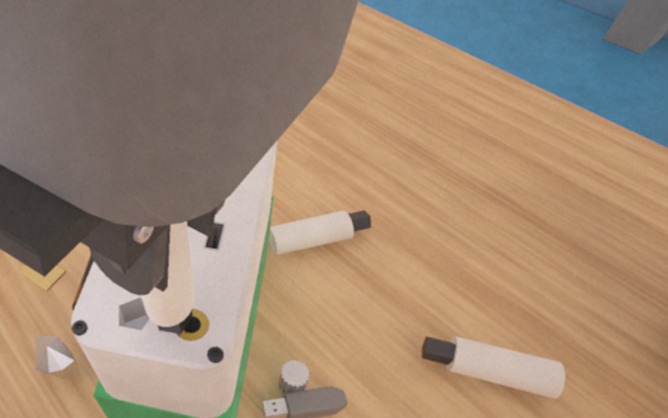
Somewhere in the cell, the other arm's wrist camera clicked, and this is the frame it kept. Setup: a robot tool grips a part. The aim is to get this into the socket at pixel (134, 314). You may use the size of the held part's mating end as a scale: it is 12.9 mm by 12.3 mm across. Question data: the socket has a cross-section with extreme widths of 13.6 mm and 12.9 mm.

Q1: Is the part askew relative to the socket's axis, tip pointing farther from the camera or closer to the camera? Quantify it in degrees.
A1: farther, 0.2°
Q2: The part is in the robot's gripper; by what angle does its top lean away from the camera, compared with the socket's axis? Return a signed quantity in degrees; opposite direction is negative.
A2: -0.2
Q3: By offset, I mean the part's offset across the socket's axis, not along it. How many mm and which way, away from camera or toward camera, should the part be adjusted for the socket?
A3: 6.5 mm away from the camera.
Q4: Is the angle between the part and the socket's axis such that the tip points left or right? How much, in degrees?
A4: right, 0.1°
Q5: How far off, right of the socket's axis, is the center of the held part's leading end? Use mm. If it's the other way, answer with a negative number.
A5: 12.8
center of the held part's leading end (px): (173, 319)
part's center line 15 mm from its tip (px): (169, 297)
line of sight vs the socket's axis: 30.1°
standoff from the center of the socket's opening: 0.9 mm
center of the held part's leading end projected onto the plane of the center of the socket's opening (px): (173, 320)
